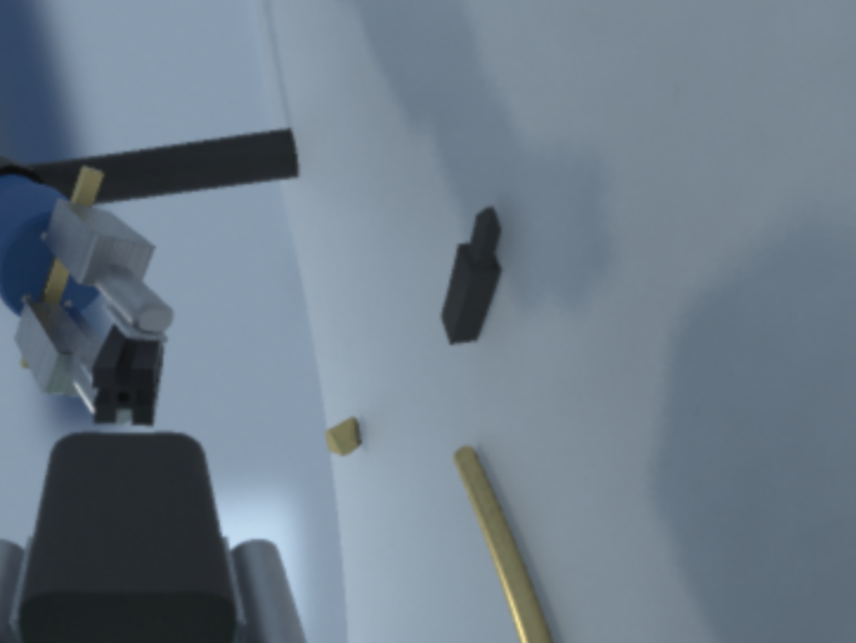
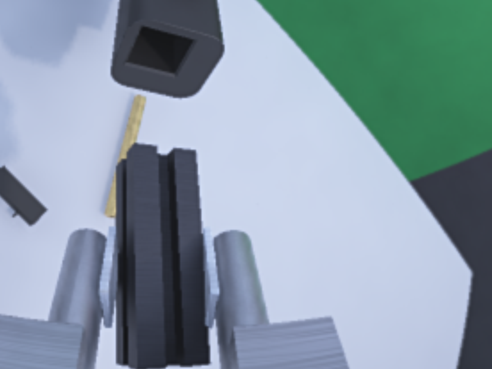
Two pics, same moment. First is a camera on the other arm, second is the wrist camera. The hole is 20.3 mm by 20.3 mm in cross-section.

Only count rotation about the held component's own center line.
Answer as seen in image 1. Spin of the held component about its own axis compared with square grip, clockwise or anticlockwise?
anticlockwise

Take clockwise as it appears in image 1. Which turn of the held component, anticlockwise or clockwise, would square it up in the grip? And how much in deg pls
20° clockwise

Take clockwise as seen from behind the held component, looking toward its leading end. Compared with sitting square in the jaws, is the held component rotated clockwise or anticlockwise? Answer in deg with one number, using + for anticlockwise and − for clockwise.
-20

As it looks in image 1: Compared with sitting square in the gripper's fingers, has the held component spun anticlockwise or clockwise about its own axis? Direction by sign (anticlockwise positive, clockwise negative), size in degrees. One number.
20
